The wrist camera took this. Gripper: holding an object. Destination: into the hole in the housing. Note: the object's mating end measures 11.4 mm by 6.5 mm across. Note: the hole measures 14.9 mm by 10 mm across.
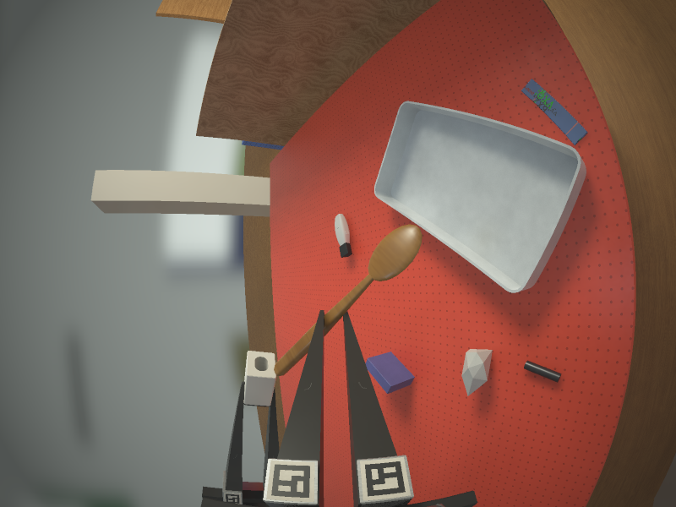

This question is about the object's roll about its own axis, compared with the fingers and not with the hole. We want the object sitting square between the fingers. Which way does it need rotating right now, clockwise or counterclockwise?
It needs rotating clockwise, by 34°.

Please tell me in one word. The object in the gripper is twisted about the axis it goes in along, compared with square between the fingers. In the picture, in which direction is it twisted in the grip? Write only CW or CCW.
CCW

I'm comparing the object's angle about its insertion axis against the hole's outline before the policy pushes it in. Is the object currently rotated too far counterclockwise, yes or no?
Yes.

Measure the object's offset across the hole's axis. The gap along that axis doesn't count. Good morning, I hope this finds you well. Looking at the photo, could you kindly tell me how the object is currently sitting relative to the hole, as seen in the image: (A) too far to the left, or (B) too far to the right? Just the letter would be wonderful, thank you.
B

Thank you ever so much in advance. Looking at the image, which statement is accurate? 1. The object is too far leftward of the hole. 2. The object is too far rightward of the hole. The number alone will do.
2

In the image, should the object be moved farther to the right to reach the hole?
No

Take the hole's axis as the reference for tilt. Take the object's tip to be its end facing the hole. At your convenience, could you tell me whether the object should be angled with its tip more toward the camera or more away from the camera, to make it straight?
Away

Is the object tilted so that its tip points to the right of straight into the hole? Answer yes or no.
no

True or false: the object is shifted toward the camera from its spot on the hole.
True

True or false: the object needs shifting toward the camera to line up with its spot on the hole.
False
